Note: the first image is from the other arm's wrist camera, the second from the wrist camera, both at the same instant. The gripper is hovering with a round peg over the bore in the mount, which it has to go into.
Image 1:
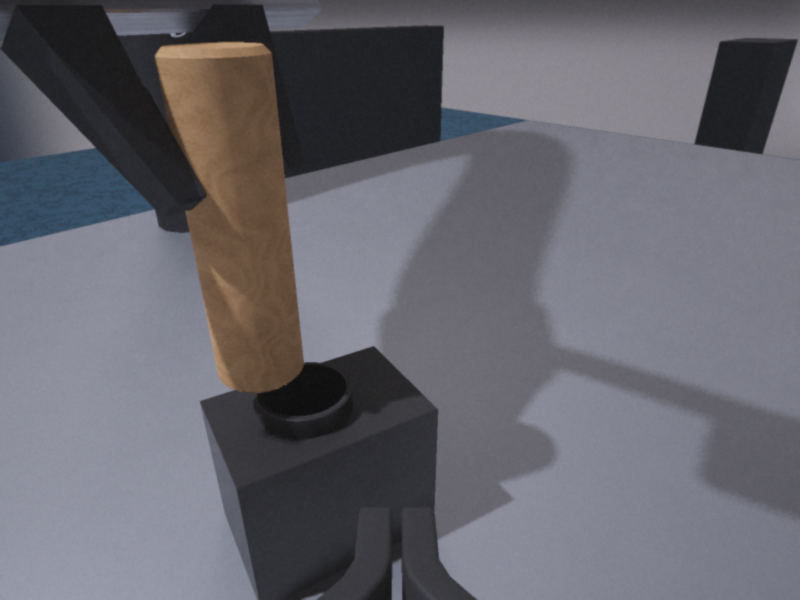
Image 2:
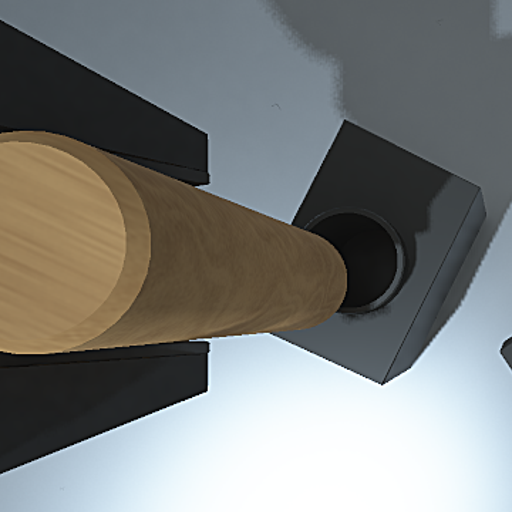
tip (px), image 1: (262, 370)
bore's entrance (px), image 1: (304, 388)
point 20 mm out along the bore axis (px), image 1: (298, 332)
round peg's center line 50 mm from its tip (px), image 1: (238, 211)
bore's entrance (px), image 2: (348, 260)
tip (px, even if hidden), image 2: (298, 280)
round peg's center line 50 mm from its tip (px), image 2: (199, 266)
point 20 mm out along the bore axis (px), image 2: (326, 253)
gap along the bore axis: 5.7 mm
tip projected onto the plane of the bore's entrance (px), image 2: (305, 281)
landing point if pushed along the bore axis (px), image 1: (264, 385)
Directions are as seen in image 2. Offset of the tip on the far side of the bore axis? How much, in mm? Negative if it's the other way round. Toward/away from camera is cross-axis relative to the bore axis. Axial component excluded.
9.6
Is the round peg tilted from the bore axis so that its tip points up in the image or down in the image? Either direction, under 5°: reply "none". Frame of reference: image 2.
none
